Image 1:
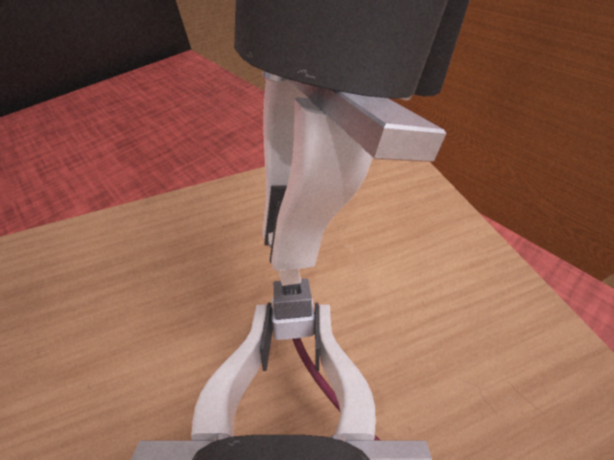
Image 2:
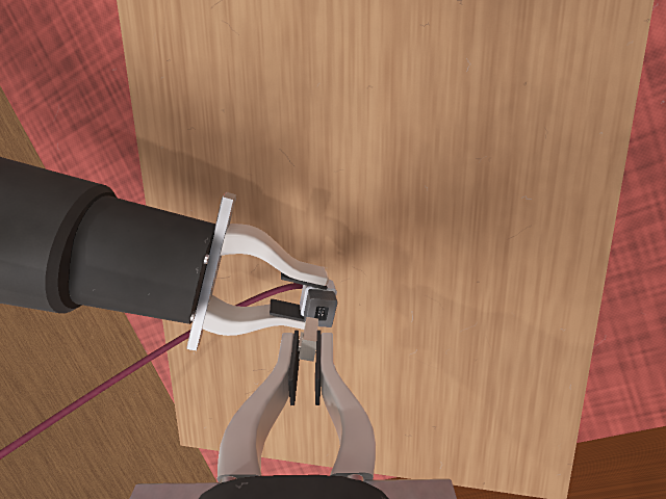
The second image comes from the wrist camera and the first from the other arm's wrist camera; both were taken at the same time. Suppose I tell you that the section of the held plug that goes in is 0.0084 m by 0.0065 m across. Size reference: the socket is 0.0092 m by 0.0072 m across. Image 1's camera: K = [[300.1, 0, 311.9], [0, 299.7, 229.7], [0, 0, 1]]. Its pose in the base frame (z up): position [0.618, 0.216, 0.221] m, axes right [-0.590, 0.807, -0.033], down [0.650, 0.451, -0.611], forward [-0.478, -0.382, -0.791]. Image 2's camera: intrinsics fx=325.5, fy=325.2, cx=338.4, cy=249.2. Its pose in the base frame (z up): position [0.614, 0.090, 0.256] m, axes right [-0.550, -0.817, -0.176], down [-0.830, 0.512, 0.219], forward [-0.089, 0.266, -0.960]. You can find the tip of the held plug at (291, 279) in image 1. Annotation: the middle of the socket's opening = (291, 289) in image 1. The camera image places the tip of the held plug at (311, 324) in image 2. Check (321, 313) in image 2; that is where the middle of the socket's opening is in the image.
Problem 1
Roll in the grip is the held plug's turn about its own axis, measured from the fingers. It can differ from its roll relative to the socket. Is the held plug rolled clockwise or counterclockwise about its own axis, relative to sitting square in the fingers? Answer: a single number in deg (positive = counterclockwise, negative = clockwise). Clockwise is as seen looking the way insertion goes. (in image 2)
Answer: -11
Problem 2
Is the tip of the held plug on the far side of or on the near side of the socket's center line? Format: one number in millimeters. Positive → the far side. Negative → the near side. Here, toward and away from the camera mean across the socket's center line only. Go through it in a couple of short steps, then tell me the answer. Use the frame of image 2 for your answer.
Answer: Image 2: leading end at (311, 324), socket at (321, 313)
Image 1: leading end at (291, 279), socket at (291, 289)
Let g be the gap along the axis, d the offset away from image 2's camera, and s the offset to the right in image 2
s ≈ -6.7 mm
In image 2 it looks 4.3 mm out along the axis: 0.55 g + 0.83 d + 0.03 s = 4.3
In image 1 it looks -0.1 mm across the axis (right is positive): 0.92 d - 0.39 s = -0.1
Solving: g = 12.6 mm, d = -2.9 mm
Answer: -2.9
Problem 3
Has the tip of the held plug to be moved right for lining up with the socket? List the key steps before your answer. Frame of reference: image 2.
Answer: Leading end at (311, 324), socket at (321, 313)
Gap along the axis ≈ 12.4 mm
Pushed straight in, it lands at (309, 312)
Its miss has a component of 11.9 px left
Scale that way ≈ 1.78 px/mm
Offset = 11.9 / 1.78 = 6.7 mm
Answer: yes
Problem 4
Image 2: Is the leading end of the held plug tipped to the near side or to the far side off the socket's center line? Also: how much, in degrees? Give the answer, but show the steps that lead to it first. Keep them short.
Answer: Leading end at (311, 324)
20 mm back along its center line: (308, 344)
If it were straight, that would be at (315, 349)
The difference has a component of 6.1 px to the near side
At about 1.72 px/mm, that's 6.1 / 1.72 = 3.5 mm
Its rear end leans asin(3.5 / 20) = 10° that way, so its leading end points to the far side
Answer: 10 deg to the far side
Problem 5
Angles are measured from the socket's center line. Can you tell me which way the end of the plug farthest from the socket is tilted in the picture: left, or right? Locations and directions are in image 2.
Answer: Left
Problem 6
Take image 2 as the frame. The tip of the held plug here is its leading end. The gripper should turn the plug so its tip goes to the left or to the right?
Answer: So the tip goes to the left.
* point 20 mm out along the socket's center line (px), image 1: (290, 255)
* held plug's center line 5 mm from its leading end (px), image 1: (289, 271)
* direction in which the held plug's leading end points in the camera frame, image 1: [0.10, 0.75, 0.66]
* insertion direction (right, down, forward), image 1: [0.00, 0.87, 0.50]
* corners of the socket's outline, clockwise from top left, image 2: (316, 306), (329, 307), (326, 321), (313, 320)
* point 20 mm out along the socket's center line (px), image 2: (326, 335)
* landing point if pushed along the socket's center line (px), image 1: (292, 299)
